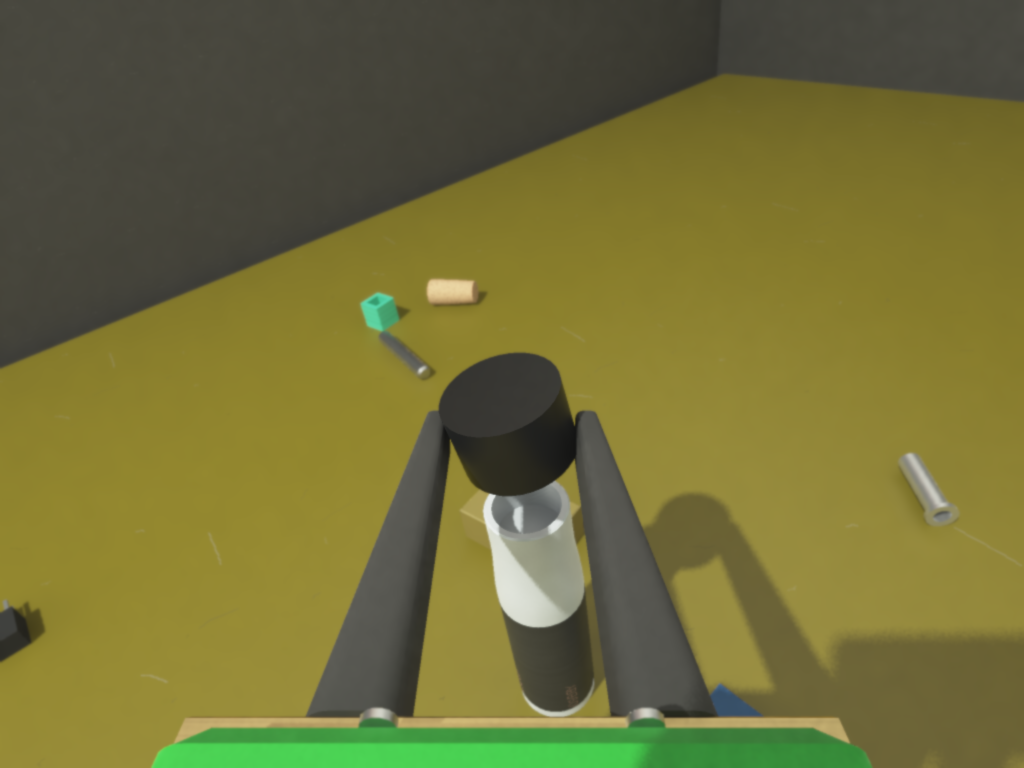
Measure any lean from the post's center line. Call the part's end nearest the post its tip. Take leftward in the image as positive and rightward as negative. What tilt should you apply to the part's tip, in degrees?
8°

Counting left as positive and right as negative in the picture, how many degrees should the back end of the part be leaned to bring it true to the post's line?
-8°

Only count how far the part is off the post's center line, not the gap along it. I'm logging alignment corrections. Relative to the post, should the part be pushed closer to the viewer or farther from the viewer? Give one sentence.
It should be pushed farther from the viewer.

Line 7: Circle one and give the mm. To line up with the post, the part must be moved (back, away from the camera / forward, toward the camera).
Back, away from the camera, 8.1 mm

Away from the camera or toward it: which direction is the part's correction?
Away from the camera.

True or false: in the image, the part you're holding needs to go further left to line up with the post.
True
